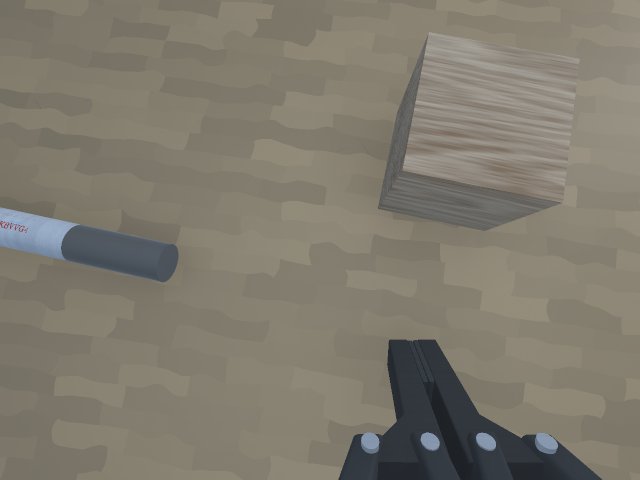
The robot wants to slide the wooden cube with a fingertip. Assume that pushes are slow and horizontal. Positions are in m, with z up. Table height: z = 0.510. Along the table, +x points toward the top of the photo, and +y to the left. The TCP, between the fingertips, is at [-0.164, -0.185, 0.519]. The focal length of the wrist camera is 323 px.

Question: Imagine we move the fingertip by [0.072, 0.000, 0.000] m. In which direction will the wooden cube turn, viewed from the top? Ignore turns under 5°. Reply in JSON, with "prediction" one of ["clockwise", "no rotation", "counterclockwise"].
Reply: {"prediction": "clockwise"}

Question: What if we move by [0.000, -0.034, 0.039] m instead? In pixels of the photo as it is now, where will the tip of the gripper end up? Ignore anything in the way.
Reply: [576, 382]
